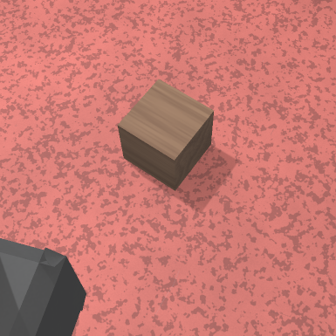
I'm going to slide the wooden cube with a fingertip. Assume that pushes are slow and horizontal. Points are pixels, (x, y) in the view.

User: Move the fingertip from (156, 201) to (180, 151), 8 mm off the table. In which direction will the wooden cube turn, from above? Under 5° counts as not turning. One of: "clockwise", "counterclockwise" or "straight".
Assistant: counterclockwise
